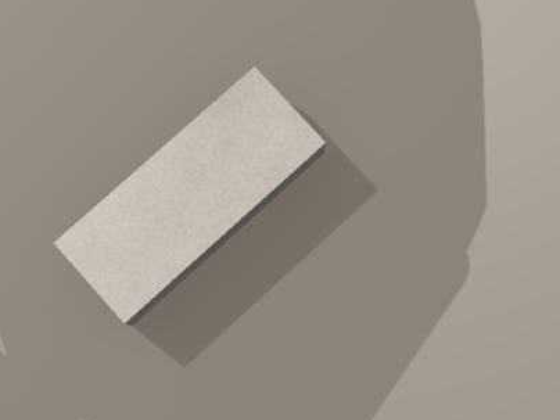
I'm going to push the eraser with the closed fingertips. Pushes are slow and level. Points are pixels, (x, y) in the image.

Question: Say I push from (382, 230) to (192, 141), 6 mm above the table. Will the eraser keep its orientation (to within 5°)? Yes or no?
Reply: No
